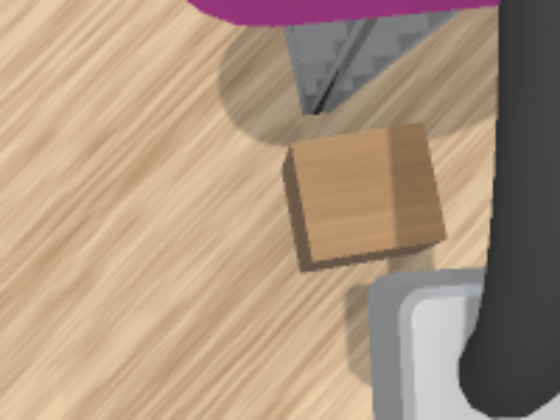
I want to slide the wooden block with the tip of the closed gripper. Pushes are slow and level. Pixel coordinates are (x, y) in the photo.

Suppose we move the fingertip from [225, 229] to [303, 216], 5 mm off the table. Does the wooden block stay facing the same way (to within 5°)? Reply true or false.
true
